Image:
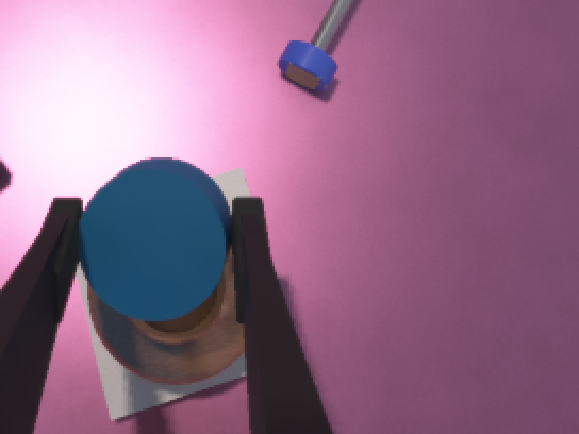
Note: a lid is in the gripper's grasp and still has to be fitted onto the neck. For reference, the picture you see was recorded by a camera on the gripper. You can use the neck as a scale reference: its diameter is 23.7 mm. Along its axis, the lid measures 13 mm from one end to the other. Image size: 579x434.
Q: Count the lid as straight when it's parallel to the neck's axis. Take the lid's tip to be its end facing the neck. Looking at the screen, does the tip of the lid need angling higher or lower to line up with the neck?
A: Lower

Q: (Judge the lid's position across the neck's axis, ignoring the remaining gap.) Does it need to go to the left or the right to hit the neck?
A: right

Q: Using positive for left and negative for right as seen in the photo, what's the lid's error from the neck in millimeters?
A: +2 mm

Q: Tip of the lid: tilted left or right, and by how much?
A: Right by 8.2°

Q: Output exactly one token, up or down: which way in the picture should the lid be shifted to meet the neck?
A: down

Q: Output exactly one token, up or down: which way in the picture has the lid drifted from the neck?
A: up

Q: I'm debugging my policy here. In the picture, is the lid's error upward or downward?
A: Upward
